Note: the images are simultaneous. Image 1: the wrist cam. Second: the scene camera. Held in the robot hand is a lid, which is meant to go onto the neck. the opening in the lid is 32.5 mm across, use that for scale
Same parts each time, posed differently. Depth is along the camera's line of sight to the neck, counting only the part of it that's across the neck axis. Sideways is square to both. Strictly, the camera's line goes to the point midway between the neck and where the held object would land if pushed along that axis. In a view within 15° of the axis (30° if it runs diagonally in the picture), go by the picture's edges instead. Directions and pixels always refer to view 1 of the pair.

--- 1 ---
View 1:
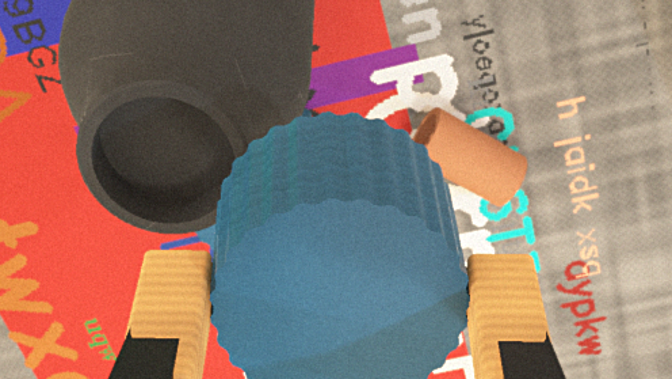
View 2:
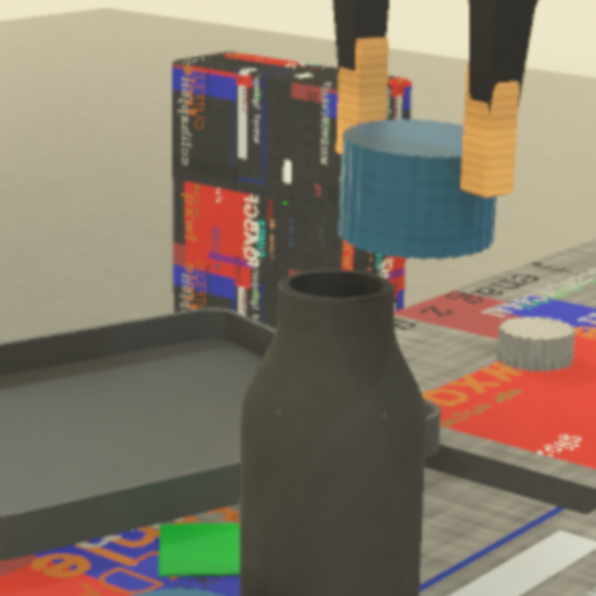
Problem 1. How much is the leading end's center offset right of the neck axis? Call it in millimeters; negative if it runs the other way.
+29.7
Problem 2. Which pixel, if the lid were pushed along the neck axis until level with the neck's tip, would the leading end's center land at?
(336, 158)

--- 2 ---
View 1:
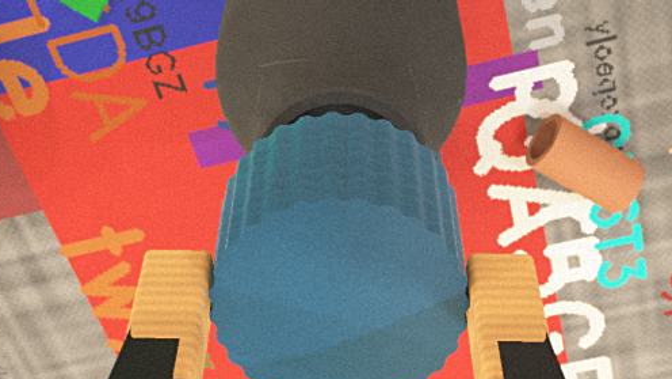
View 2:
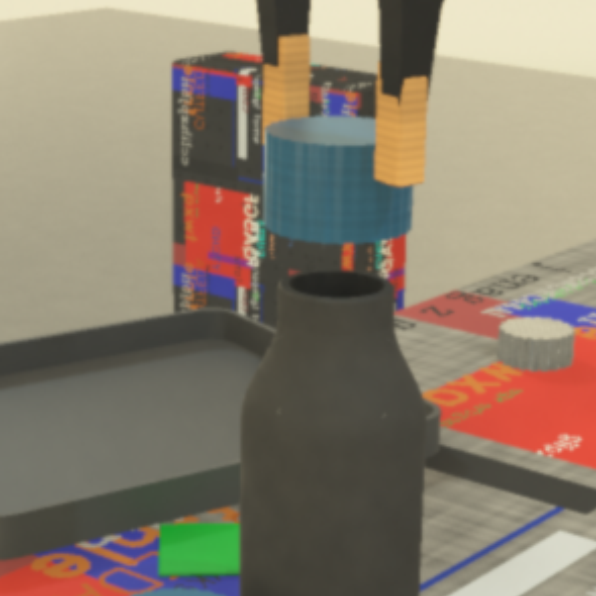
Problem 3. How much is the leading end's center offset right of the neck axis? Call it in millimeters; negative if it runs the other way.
0.0
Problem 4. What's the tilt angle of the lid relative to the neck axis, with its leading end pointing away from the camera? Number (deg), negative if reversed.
0.0
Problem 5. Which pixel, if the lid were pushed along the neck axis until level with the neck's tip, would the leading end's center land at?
(340, 170)

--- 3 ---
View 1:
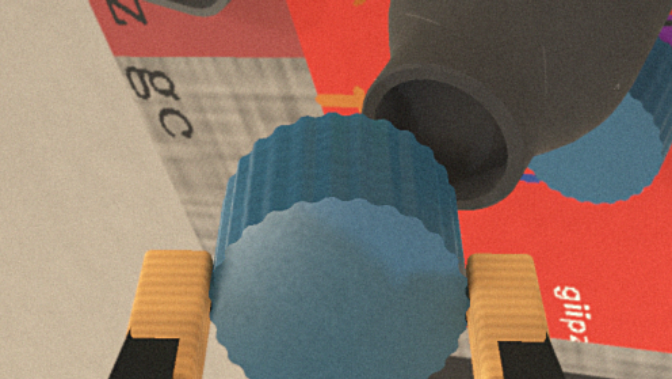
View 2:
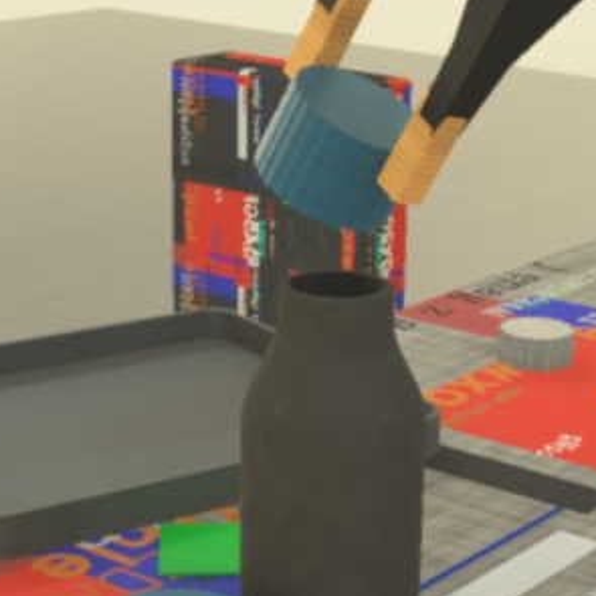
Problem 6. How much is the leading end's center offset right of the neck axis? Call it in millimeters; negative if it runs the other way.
-6.6
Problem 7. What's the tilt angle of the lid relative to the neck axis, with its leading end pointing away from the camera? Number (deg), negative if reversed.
+21.7
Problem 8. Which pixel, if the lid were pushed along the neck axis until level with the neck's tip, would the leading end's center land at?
(401, 131)
